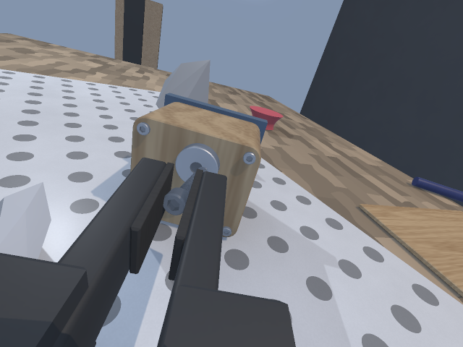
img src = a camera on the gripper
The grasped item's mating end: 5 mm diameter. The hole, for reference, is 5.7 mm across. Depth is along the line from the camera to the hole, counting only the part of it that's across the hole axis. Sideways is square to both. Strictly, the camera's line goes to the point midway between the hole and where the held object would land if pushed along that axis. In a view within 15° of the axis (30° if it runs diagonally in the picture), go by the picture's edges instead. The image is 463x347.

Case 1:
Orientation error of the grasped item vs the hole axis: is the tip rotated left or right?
right
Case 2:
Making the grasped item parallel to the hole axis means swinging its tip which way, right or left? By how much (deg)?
7 degrees left
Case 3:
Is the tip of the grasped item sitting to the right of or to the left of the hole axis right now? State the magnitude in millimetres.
3.3 mm right
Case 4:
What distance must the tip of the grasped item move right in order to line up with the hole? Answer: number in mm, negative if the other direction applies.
-3.3
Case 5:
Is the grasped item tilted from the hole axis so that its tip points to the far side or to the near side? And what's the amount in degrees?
2 degrees to the far side
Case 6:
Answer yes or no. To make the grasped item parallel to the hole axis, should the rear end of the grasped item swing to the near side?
no
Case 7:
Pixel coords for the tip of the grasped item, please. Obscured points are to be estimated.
[202, 171]
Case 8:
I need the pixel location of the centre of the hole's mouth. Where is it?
[196, 168]
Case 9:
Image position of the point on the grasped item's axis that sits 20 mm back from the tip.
[186, 190]
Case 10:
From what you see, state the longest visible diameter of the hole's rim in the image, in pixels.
13
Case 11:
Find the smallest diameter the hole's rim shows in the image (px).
11
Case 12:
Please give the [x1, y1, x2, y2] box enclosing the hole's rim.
[189, 162, 202, 173]
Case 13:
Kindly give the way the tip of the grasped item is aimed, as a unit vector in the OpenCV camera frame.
[0.18, -0.34, 0.92]
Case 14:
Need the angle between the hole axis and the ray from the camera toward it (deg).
28
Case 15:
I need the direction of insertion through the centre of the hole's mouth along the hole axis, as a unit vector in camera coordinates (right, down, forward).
[0.10, -0.43, 0.90]
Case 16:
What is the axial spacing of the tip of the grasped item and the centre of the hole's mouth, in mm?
1.8
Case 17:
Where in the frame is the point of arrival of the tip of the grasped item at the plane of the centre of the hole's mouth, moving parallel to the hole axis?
[203, 170]
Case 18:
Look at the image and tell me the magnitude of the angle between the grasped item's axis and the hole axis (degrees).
7
